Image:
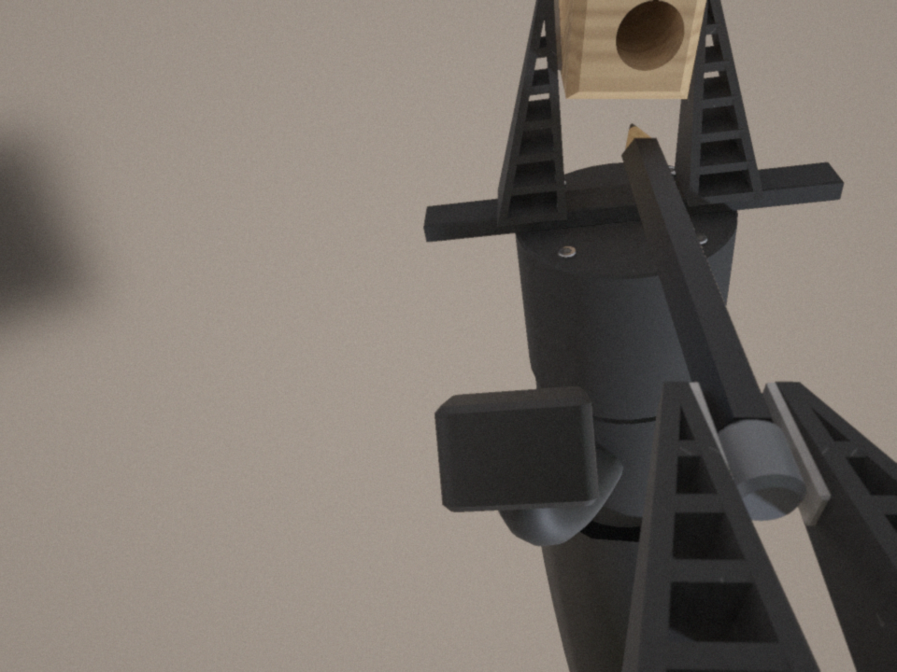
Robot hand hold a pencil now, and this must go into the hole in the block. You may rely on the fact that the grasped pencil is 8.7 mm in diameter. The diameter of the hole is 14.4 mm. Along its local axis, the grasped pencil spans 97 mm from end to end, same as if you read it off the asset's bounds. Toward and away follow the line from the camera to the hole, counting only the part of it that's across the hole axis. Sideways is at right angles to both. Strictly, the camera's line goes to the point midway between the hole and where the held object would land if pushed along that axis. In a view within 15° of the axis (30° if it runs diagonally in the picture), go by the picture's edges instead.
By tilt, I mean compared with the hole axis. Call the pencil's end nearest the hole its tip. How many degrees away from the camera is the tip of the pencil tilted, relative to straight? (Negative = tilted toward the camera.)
-3.4°
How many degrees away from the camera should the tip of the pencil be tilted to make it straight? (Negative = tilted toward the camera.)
3.4°
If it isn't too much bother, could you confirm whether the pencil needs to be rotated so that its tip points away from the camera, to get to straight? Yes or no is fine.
Yes
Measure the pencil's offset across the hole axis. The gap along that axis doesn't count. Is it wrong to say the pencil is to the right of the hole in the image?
Yes
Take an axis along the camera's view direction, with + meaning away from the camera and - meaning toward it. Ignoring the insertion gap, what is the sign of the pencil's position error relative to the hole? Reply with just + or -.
+
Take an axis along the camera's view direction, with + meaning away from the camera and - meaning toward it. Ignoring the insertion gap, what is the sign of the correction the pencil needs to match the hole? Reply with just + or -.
-
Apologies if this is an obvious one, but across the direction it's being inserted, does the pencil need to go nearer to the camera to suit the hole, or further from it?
nearer
